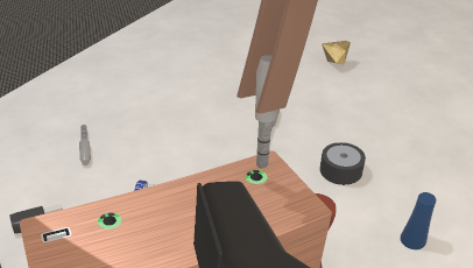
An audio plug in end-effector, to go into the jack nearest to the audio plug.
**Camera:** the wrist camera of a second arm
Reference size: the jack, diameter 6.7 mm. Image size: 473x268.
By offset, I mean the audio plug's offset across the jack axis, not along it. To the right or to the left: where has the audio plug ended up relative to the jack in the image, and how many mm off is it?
To the right, 2.6 mm
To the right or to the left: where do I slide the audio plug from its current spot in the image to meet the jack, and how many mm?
To the left, 2.6 mm
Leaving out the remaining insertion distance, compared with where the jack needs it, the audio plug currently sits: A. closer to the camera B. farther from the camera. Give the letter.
A
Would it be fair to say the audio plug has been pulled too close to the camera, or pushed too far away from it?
pulled
